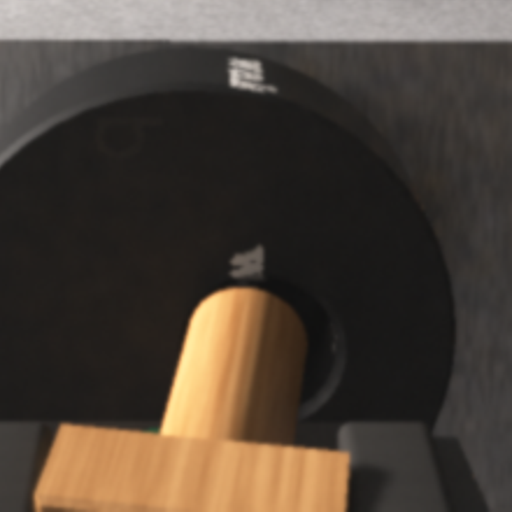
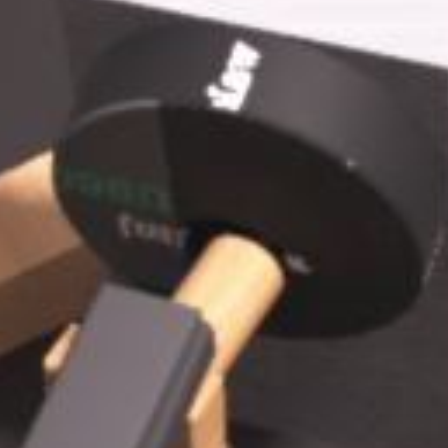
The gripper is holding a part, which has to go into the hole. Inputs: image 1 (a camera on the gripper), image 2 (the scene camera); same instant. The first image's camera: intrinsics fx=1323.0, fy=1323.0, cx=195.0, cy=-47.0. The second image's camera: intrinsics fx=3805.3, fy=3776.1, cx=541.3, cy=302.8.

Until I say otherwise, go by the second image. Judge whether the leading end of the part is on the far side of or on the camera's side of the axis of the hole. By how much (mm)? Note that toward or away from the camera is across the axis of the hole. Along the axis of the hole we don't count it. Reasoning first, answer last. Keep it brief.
The second image: leading end at (244, 268), hole at (232, 255)
The first image: leading end at (247, 338), hole at (261, 351)
Let g be the gap along the axis, d the offset away from the second image's camera, and s the offset to the right in the second image
s ≈ 2.1 mm
In the second image it looks 1.0 mm out along the axis: 0.85 g + 0.53 d = 1.0
In the first image it looks -1.2 mm across the axis (right is positive): 0.93 d + 0.36 s = -1.2
Solving: g = 2.5 mm, d = -2.1 mm
Answer: Camera's side, 2.1 mm
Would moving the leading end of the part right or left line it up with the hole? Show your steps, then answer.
Leading end at (244, 268), hole at (232, 255)
Gap along the axis ≈ 2.4 mm
Pushed straight in, it lands at (250, 253)
Its miss has a component of 16.0 px right
Scale that way ≈ 7.59 px/mm
Offset = 16.0 / 7.59 = 2.1 mm
Answer: Left
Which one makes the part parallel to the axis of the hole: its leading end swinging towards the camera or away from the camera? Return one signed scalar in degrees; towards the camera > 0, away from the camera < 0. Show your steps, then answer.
If it were straight, the part would be seen about 58° from end-on
It's seen about 53° from end-on
Its tail end leans 58 - 53 = 5° towards the camera, so its leading end points away from the camera
Answer: 5
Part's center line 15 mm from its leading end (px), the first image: (225, 447)
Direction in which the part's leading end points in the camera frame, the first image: [0.16, -0.33, 0.93]
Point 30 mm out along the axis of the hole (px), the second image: (161, 440)
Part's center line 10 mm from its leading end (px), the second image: (209, 318)
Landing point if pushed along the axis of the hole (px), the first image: (247, 326)
